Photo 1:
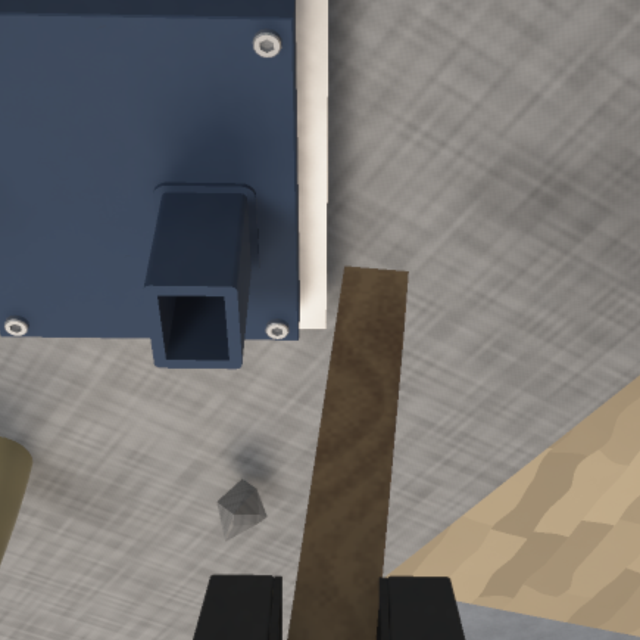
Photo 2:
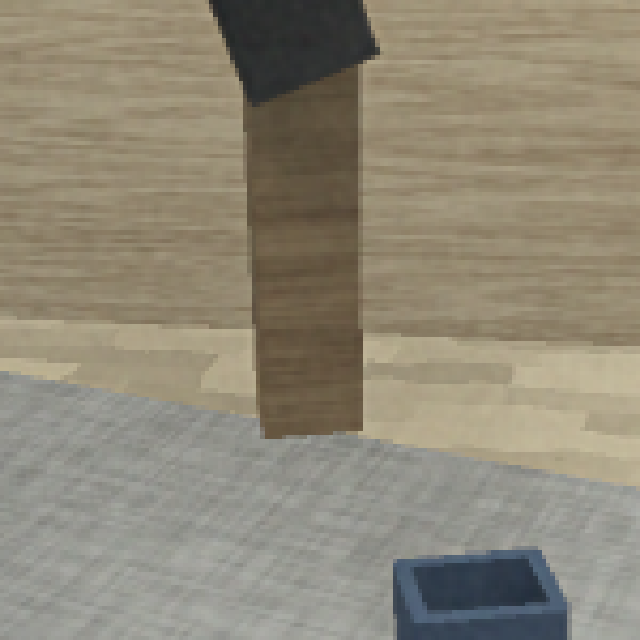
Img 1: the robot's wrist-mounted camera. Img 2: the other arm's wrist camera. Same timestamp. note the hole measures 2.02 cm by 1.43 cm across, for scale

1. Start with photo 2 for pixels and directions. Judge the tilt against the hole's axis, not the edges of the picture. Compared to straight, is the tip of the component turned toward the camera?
No
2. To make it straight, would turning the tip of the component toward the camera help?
Yes
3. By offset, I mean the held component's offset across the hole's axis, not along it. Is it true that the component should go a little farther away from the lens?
No
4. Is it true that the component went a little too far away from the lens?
Yes
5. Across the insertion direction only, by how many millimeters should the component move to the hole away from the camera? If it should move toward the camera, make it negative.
-34.0 mm
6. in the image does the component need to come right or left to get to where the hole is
right
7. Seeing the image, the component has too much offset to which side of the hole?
The left
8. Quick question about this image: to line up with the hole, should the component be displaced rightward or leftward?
It should be displaced rightward.
